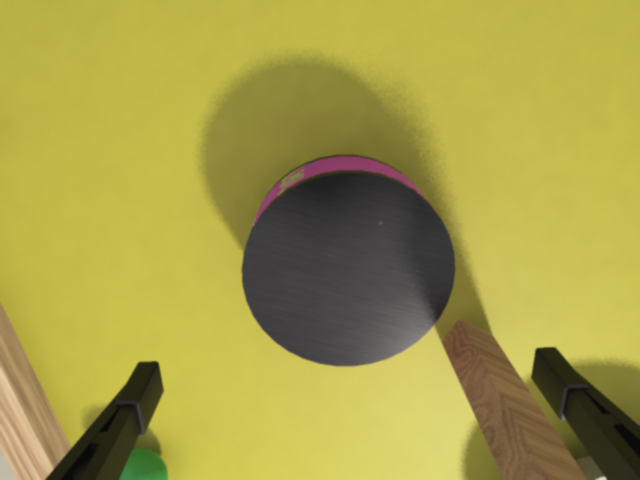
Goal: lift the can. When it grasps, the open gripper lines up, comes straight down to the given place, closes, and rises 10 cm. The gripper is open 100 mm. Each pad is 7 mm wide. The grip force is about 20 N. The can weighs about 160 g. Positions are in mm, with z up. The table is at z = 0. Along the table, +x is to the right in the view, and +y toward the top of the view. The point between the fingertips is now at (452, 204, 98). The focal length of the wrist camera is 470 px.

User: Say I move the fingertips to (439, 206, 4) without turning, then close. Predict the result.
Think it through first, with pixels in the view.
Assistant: Open fingertips: (194, 242) and (414, 234)
Their height above the table: 4 mm
Way in: a finger hits the can at (432, 251).
Answer: A finger hits the can on the way in.

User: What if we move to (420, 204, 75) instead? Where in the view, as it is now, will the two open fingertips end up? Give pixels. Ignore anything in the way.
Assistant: (81, 330) and (399, 319)

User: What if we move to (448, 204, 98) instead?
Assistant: (149, 376) and (520, 363)

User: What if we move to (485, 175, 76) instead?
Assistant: (290, 406) and (586, 395)

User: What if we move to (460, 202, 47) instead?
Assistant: (225, 294) and (493, 285)

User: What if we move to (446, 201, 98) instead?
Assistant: (140, 385) and (507, 372)

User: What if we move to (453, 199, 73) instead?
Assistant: (191, 341) and (499, 330)
